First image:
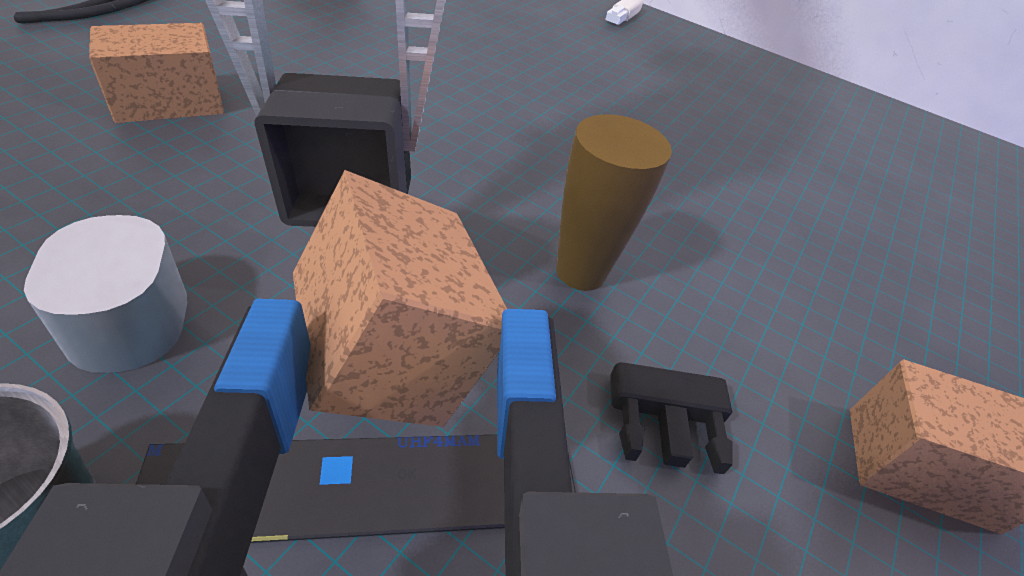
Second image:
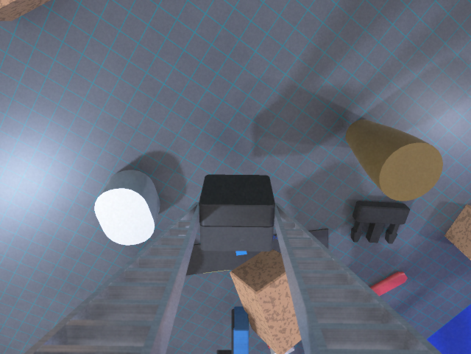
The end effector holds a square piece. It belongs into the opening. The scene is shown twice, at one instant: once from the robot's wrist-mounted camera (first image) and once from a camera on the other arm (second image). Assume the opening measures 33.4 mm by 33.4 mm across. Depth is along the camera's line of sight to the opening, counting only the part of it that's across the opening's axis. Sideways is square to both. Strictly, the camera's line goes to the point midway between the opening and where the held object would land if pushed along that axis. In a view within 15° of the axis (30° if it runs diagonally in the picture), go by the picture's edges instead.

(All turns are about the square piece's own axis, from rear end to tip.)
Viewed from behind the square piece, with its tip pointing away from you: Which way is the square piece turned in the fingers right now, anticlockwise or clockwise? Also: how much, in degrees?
clockwise, 30 degrees

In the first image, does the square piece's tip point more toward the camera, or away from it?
away
